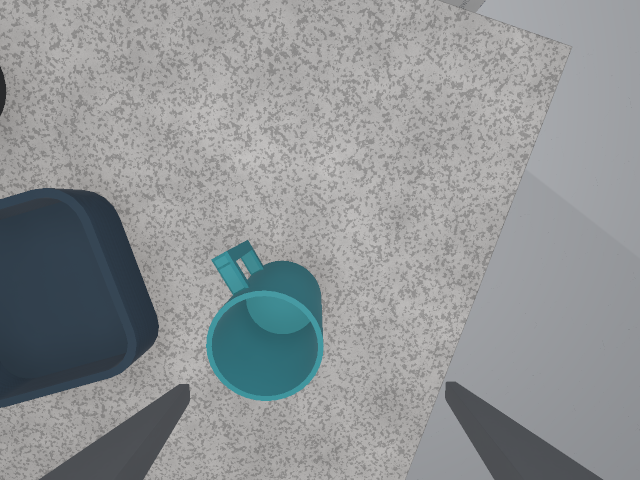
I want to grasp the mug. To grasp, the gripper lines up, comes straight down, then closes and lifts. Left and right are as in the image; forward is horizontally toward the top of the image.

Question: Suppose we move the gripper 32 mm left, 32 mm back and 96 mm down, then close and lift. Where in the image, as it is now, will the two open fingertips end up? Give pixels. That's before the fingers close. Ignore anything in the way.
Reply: [207, 343] and [333, 342]

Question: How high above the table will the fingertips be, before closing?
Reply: 75 mm

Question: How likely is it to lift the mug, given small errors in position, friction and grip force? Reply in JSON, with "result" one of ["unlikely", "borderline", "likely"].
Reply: {"result": "likely"}

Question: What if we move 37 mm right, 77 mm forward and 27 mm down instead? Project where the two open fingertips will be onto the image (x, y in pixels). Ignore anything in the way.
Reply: [301, 167] and [516, 166]

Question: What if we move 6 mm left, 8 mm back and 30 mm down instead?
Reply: [207, 363] and [400, 361]

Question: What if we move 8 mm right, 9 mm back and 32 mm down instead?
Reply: [240, 364] and [430, 362]
